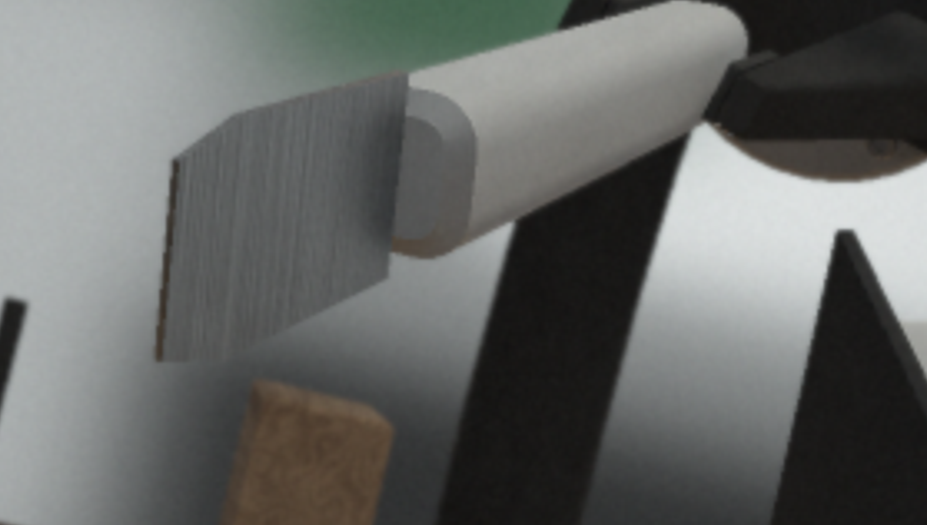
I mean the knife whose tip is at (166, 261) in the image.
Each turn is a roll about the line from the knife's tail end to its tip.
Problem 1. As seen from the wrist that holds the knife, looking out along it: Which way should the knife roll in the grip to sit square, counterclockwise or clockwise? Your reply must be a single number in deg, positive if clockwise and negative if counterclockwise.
-19.8

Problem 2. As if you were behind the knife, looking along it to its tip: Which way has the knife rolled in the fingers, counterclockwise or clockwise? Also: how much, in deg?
Clockwise, 19.8 degrees

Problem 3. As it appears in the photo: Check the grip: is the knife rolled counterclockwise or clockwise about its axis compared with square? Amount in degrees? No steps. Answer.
Counterclockwise, 19.8 degrees

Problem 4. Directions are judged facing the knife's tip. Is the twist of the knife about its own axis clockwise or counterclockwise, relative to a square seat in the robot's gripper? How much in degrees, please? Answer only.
Counterclockwise, 19.8 degrees
